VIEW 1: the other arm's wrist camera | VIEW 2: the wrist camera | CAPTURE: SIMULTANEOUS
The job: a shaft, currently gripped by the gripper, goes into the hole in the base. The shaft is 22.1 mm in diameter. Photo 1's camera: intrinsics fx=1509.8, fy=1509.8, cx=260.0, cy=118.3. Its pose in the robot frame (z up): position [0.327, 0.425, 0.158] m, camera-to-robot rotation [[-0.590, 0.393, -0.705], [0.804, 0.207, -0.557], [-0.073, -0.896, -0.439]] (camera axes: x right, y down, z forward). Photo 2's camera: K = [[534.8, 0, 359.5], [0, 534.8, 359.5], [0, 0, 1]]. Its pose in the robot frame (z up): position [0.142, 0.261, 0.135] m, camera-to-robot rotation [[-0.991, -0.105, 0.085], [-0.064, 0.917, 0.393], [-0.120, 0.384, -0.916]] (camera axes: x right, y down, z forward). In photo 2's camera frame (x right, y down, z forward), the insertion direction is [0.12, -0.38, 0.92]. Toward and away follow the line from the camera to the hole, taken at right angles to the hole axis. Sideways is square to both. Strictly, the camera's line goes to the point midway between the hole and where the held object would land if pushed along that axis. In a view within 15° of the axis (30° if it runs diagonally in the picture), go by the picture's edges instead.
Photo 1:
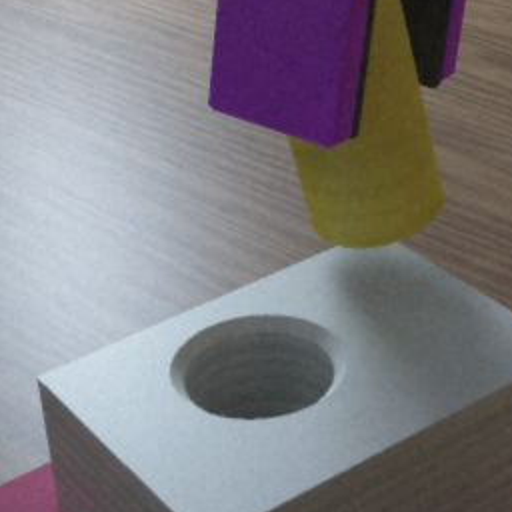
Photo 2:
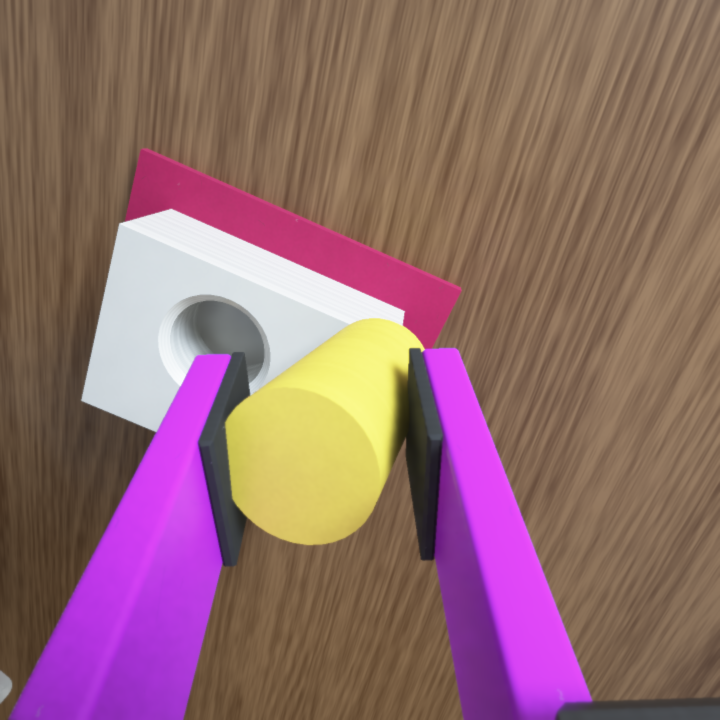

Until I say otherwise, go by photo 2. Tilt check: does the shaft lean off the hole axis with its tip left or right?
right
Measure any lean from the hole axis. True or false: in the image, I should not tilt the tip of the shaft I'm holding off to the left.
False
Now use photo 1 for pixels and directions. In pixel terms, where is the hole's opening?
(258, 364)
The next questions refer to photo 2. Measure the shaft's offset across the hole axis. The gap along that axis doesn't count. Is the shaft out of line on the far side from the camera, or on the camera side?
On the camera side, 19.7 mm.
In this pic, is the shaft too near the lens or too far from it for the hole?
Too near
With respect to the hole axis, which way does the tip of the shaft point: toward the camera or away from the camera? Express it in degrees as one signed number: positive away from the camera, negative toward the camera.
1
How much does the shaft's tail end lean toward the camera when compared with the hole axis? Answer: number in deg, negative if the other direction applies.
1
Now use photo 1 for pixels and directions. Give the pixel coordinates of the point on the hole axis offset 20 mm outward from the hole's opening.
(247, 247)
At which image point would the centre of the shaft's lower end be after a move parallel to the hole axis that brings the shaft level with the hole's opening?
(379, 244)
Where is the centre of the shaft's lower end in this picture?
(377, 207)
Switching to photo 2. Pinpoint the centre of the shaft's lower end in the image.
(376, 370)
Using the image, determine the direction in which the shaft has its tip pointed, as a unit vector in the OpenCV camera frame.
[0.26, -0.26, 0.93]
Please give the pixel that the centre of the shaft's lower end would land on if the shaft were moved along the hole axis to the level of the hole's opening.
(379, 357)
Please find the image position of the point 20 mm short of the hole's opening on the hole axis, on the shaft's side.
(175, 389)
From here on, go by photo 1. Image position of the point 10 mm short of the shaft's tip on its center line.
(364, 156)
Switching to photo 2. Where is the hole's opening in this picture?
(213, 350)
